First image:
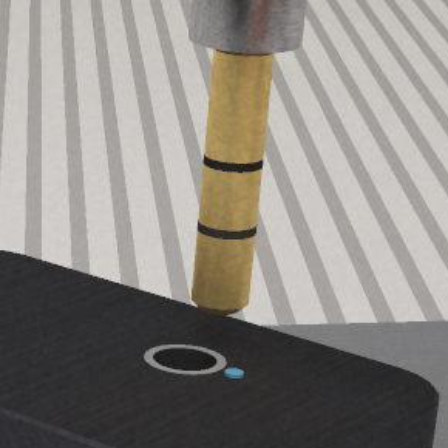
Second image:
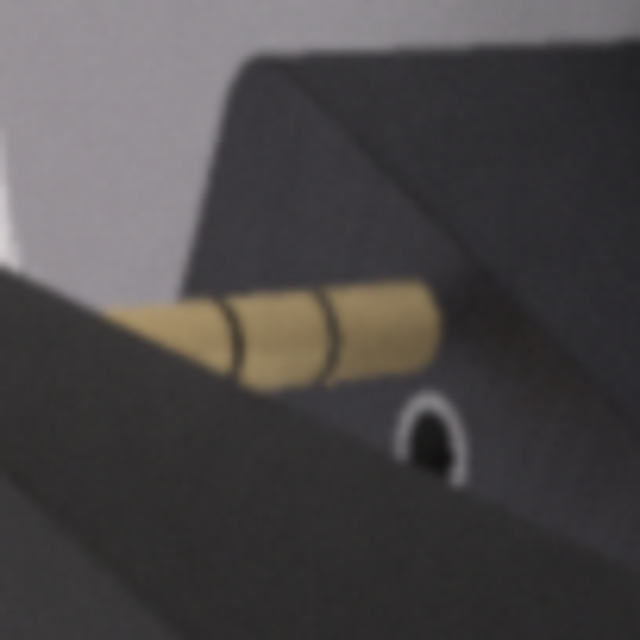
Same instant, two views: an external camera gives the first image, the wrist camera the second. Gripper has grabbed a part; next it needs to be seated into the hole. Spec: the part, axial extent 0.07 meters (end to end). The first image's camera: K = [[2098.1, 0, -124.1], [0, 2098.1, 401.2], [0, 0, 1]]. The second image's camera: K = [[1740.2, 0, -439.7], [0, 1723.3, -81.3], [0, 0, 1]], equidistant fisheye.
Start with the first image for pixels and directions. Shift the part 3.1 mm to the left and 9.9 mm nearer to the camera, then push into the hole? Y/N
Yes. It's already straight, so go ahead.

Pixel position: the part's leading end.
(219, 308)

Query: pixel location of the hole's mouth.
(185, 359)

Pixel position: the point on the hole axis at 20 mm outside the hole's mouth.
(201, 179)

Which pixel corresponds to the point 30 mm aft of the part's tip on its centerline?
(244, 40)

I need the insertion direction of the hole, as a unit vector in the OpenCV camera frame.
[-0.03, 0.92, 0.38]

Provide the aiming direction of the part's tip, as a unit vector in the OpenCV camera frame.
[-0.03, 0.92, 0.38]

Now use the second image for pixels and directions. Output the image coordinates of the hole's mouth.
(430, 453)

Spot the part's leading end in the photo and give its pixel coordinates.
(422, 324)

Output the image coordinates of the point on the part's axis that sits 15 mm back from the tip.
(241, 344)

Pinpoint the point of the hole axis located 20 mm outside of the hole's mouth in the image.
(193, 486)

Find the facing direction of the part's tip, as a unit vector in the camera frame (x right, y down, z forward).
[0.99, 0.00, 0.11]

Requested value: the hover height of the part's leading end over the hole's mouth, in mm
2.7 mm

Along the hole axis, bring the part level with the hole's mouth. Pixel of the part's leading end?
(452, 320)

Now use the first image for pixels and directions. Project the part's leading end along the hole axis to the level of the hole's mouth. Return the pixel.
(216, 330)
